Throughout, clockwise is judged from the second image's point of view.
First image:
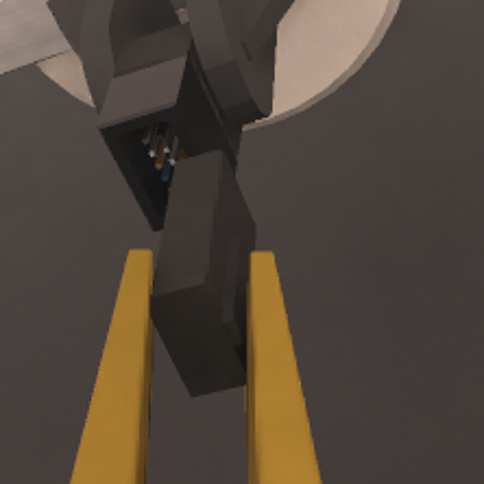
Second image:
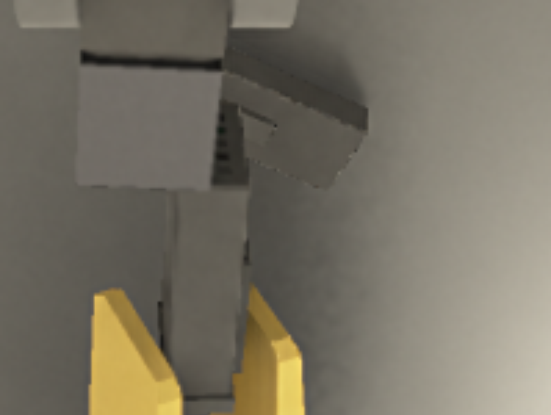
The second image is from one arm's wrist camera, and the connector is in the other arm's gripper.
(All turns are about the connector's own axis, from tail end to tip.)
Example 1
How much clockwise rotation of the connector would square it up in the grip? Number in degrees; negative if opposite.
-22
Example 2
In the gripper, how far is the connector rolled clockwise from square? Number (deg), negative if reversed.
22
